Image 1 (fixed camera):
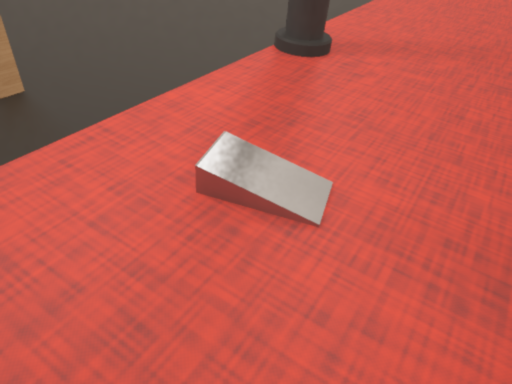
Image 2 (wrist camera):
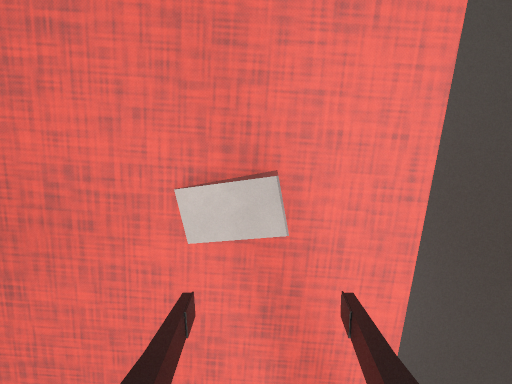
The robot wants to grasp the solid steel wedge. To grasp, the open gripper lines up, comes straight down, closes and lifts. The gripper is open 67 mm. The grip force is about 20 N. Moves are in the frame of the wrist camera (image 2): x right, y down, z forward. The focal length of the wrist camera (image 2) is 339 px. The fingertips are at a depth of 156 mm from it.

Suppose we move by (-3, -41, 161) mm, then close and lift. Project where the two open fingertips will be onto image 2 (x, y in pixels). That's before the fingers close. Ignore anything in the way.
(222, 203) and (293, 202)

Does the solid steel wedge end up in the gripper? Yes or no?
No

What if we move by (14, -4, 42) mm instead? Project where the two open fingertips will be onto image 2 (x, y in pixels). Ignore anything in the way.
(232, 272) and (347, 271)

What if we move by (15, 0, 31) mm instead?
(232, 285) and (354, 284)

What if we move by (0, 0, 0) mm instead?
(194, 303) and (340, 303)

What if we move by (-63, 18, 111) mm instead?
(140, 280) and (225, 279)
